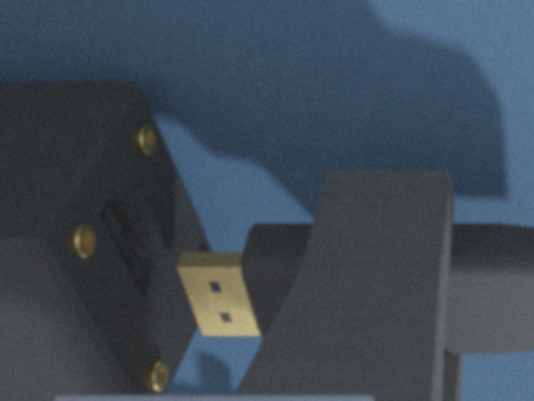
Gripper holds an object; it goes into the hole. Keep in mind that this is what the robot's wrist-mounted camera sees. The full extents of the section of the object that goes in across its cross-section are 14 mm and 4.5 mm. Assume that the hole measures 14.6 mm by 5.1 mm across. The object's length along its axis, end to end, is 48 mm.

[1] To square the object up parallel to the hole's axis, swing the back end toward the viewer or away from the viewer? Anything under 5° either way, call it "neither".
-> Toward
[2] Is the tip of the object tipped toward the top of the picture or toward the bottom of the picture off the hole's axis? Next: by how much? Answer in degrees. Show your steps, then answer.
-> Tip at [192, 290]
30 mm back along its center line: [413, 290]
If it were straight, that would be at [406, 293]
The difference has a component of 3.0 px toward the top of the picture
At about 7.48 px/mm, that's 3.0 / 7.48 = 0.4 mm
Its back end leans asin(0.4 / 30) = 1° that way, so its tip points toward the bottom of the picture
Answer: Down, 1°
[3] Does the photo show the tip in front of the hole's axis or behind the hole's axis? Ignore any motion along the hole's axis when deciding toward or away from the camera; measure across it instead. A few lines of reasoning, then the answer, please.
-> Tip at [192, 290], hole at [129, 244]
Gap along the axis ≈ 5.1 mm
Pushed straight in, it lands at [157, 289]
Its miss has a component of 28.4 px away from the viewer
Scale that way ≈ 3.97 px/mm
Offset = 28.4 / 3.97 = 7.2 mm
Answer: Behind
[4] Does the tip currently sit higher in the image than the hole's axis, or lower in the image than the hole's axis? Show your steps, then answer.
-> Tip at [192, 290], hole at [129, 244]
Gap along the axis ≈ 5.1 mm
Pushed straight in, it lands at [157, 289]
Its miss has a component of 45.1 px toward the bottom of the picture
Scale that way ≈ 7.51 px/mm
Offset = 45.1 / 7.51 = 6.0 mm
Answer: Lower
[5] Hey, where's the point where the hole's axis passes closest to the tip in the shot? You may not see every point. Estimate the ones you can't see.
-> [166, 244]
